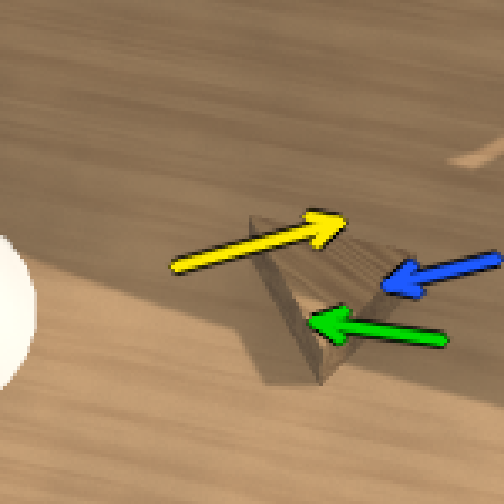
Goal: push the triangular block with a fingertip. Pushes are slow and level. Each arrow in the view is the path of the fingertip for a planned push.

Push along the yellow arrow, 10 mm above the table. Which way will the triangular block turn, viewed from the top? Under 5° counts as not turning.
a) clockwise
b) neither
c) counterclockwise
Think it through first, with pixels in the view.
The push goes from (176, 266) to (338, 222).
In the view, it goes mostly right.
The center of mass is at (328, 290).
The push's line passes above the center of mass.
Pushing right, above the center of mass, turns it clockwise.
Answer: a
